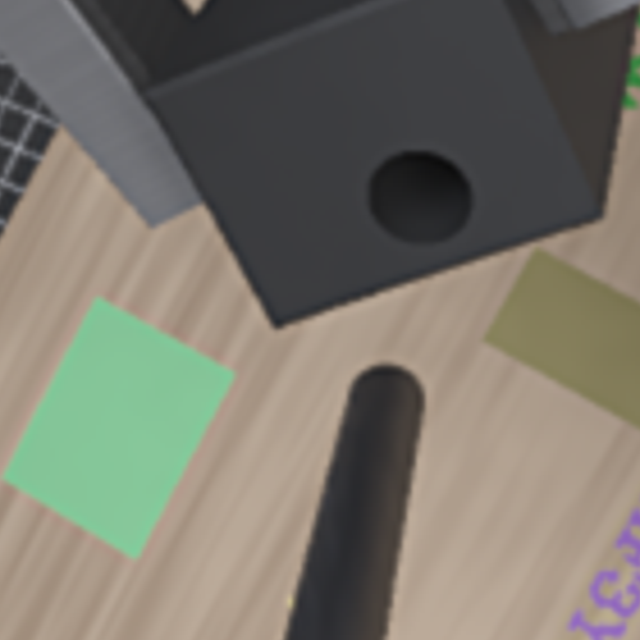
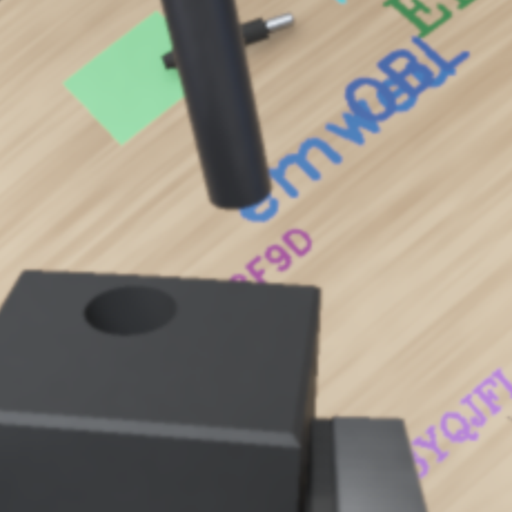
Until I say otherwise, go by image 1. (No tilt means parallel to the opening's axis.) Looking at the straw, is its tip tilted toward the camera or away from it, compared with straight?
away
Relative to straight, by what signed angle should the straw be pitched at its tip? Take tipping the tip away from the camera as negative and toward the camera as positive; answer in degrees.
+12°
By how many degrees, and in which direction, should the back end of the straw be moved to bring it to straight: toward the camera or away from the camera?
12°, away from the camera
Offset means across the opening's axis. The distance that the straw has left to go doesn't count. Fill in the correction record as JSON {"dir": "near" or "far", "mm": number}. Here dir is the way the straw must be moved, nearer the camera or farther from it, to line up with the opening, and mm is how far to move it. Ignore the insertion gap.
{"dir": "near", "mm": 21.0}
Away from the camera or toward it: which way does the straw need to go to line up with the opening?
toward
